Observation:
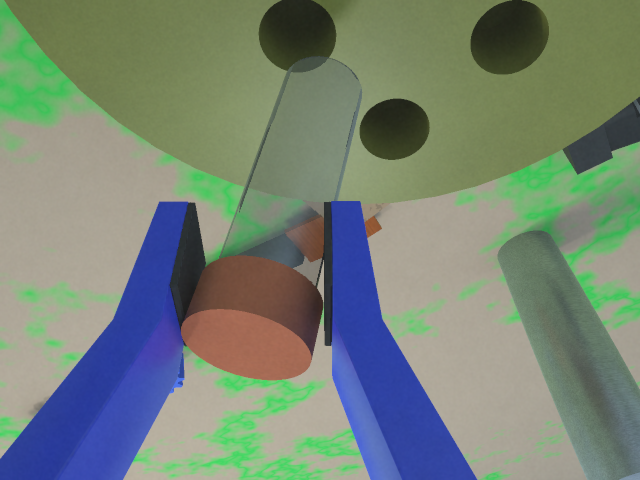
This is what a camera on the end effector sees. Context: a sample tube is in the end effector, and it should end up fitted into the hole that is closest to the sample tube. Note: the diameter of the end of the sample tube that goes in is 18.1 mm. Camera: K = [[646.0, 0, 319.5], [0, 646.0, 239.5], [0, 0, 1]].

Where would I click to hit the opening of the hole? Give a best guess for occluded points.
[297, 36]
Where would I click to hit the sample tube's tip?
[323, 87]
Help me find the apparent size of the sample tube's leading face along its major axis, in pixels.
71 px
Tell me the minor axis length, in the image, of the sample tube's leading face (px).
57 px
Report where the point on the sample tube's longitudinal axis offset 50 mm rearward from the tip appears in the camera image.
[272, 259]
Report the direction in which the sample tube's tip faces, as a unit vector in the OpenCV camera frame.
[0.19, -0.76, 0.62]
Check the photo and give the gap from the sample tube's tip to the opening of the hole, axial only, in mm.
23 mm
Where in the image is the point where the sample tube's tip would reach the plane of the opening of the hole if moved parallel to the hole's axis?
[323, 45]
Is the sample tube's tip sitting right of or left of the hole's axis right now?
right
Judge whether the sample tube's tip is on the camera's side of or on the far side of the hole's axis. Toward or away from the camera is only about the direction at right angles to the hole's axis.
far side
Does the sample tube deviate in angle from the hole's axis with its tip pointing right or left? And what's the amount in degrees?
right, 10 deg
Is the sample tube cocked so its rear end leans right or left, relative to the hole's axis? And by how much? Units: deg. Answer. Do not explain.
left, 10 deg
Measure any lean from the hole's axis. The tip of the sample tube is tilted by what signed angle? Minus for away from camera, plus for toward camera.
+11°
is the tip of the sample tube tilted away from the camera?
no
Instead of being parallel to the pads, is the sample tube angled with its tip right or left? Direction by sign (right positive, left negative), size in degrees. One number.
11
